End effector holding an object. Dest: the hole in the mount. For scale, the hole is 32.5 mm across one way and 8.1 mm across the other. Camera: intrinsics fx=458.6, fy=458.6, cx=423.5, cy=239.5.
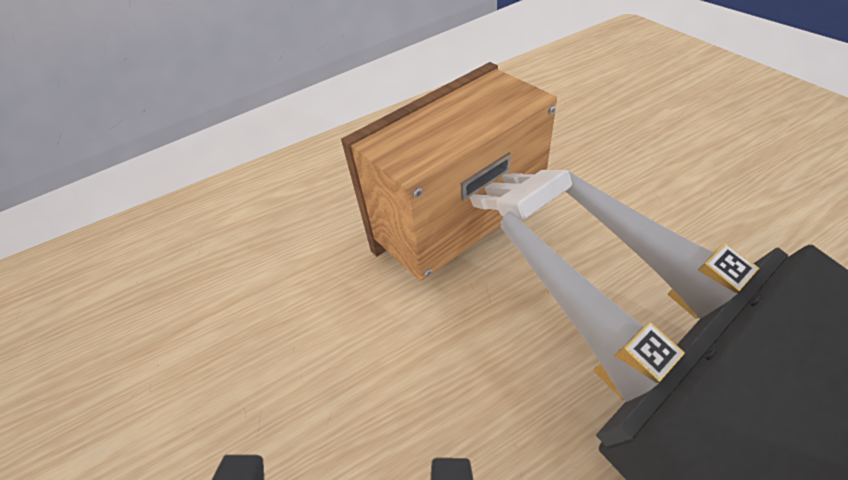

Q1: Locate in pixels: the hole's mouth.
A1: (487, 177)

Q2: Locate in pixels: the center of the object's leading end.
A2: (489, 190)

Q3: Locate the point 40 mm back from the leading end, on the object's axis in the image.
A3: (537, 193)

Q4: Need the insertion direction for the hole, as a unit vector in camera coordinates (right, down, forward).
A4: [-0.63, -0.54, 0.56]

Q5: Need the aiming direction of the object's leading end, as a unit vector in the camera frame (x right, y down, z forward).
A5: [-0.47, -0.14, 0.87]

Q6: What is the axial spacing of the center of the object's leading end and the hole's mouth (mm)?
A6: 3.1 mm

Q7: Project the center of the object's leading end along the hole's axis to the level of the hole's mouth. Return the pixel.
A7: (486, 187)

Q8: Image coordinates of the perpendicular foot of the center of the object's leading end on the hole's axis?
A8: (491, 179)

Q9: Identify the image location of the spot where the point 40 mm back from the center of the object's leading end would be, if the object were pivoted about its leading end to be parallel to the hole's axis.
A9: (544, 226)

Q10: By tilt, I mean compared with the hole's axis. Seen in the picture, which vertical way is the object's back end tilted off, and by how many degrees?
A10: Up, 17°

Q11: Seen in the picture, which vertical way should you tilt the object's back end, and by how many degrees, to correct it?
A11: Down, 17°

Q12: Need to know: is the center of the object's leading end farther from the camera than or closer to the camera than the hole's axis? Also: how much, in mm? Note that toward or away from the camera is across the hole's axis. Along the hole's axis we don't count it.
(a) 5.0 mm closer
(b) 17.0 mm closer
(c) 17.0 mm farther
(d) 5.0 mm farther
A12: d

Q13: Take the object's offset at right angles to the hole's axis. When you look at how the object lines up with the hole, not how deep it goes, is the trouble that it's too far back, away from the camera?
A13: Yes

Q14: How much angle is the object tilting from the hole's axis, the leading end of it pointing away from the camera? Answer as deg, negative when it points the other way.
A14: 26

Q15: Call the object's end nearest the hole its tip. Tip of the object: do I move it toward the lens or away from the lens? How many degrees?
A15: Toward the lens, 26°
